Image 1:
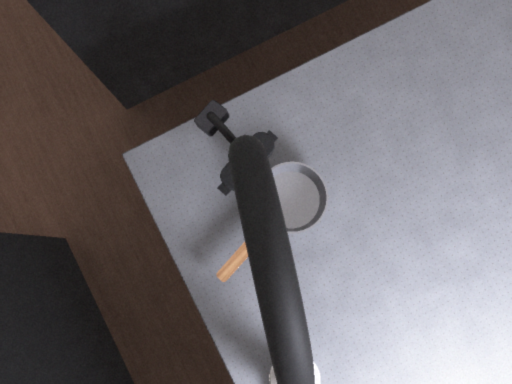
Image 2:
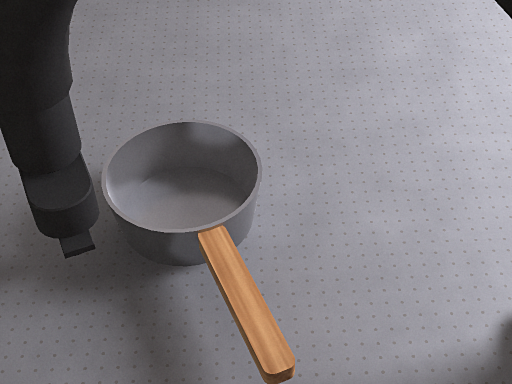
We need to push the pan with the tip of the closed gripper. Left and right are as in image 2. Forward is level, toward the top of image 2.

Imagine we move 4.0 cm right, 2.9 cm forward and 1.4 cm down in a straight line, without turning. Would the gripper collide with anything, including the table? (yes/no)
yes
